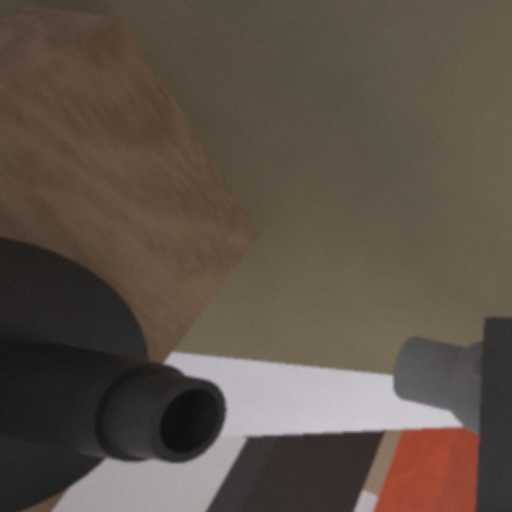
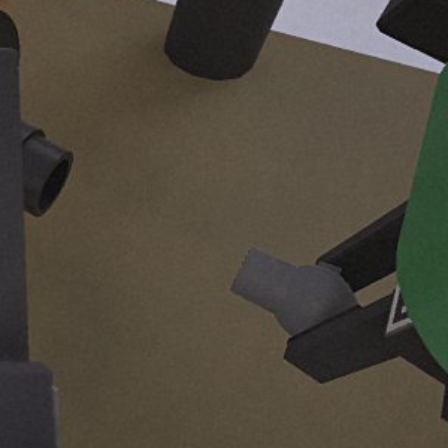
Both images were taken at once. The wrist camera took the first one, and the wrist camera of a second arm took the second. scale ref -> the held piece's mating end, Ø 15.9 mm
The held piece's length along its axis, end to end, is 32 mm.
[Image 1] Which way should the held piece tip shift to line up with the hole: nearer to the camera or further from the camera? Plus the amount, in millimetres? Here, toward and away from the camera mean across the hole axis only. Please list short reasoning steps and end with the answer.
Image 1: tip at (406, 367), hole at (191, 420)
Image 2: tip at (240, 268), hole at (53, 184)
Let g be the gap along the axis, d the offset away from image 1's camera, and s the offset downward in image 1
s ≈ -23.8 mm
In image 1 it looks 35.2 mm out along the axis: 0.76 g + 0.65 d + 0.07 s = 35.2
In image 2 it looks -4.9 mm across the axis (down is positive): 0.97 d - 0.26 s = -4.9
Solving: g = 58.3 mm, d = -11.4 mm
Answer: 11.4 mm further

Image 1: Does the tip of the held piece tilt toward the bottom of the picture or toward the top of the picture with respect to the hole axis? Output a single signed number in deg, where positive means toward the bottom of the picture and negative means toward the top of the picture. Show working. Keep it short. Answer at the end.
Tip at (406, 367)
10 mm back along its center line: (446, 376)
If it were straight, that would be at (447, 374)
The difference has a component of 2.1 px toward the bottom of the picture
At about 4.12 px/mm, that's 2.1 / 4.12 = 0.5 mm
Its rear end leans asin(0.5 / 10) = 3° that way, so its tip points toward the top of the picture
Answer: -3

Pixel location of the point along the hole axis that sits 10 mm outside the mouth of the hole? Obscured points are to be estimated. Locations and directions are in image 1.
(226, 427)

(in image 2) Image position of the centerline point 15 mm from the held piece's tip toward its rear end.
(290, 292)

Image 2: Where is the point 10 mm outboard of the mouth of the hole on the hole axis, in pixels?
(81, 199)

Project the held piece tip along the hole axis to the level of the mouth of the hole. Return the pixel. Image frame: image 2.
(77, 181)

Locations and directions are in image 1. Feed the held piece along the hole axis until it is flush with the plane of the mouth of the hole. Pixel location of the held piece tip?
(180, 325)
